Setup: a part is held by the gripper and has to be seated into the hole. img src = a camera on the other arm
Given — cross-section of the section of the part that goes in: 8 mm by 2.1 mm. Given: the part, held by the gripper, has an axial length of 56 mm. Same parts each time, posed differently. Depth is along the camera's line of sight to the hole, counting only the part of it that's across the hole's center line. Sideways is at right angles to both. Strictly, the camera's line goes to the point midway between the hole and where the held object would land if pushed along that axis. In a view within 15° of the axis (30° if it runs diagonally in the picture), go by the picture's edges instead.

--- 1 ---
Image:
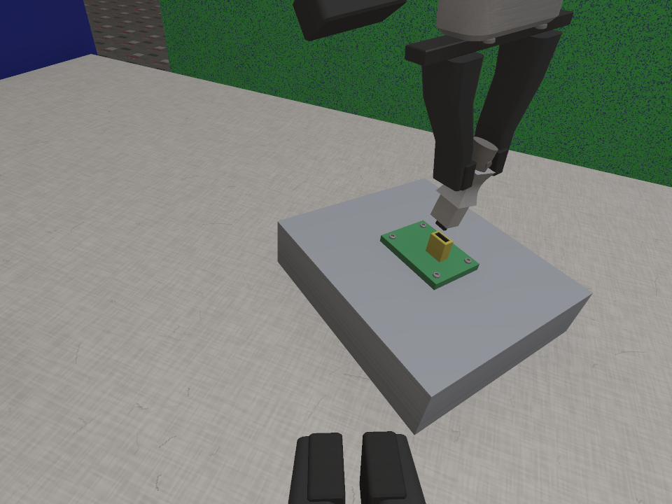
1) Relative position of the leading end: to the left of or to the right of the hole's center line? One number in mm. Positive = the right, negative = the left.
-2.8

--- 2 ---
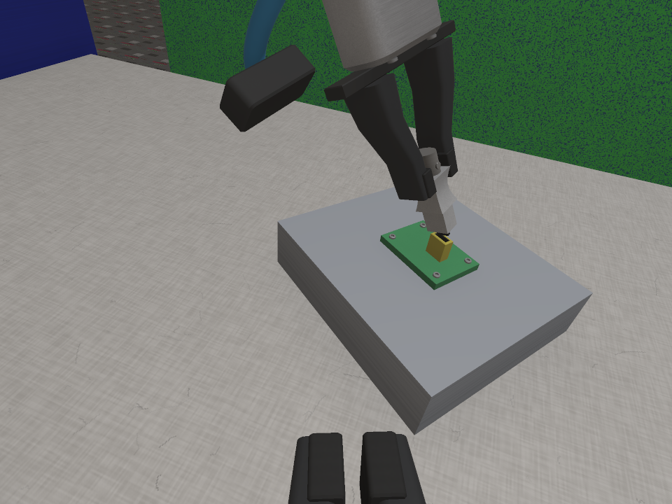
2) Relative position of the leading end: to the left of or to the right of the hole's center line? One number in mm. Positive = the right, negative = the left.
0.4

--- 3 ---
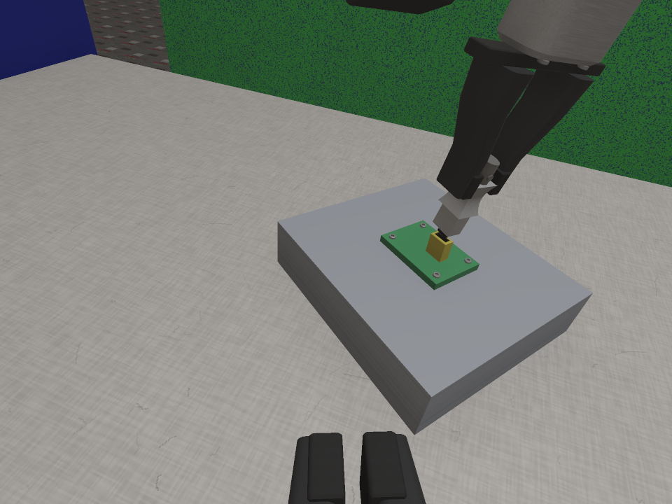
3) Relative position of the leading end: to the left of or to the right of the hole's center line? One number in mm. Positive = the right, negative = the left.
-0.5
